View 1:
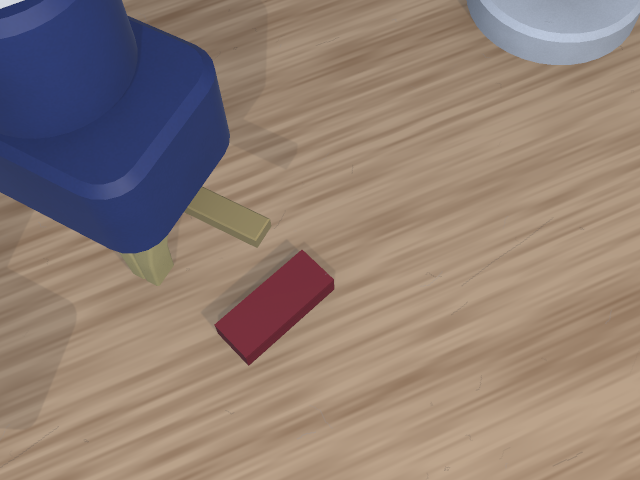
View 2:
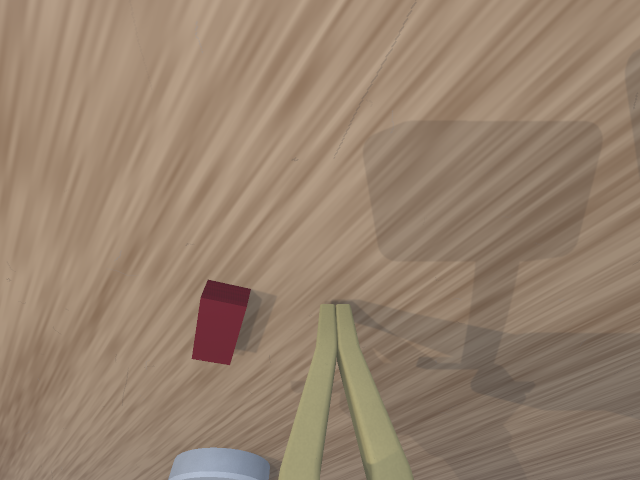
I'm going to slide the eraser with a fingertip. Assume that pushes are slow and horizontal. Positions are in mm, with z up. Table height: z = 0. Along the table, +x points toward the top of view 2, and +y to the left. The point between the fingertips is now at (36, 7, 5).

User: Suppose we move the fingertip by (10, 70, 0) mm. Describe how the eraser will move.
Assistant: It slides, and turns counterclockwise by about 60° (seen from above).

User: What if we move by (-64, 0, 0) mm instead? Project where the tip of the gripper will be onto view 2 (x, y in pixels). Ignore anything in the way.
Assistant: (331, 379)
